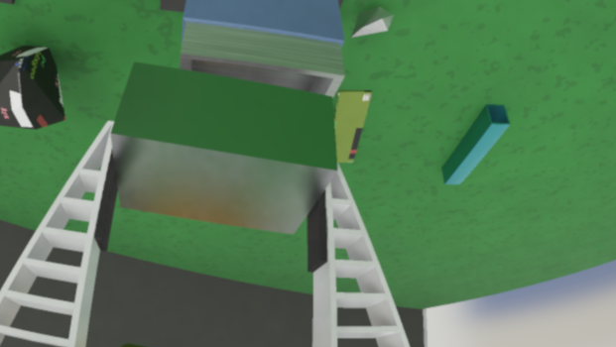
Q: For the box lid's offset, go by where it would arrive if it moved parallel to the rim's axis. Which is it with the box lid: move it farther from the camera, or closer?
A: Move it farther from the camera, 2.2 mm.
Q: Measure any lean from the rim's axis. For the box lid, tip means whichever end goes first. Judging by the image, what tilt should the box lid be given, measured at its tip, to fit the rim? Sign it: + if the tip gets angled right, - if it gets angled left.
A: -2°
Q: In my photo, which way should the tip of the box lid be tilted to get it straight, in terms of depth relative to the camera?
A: Toward the camera
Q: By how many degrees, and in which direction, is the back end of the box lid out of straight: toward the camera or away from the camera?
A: 6°, toward the camera
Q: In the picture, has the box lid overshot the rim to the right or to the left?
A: It has overshot to the left.
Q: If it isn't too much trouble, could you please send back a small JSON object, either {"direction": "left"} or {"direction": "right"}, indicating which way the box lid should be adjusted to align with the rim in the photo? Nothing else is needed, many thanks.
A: {"direction": "right"}
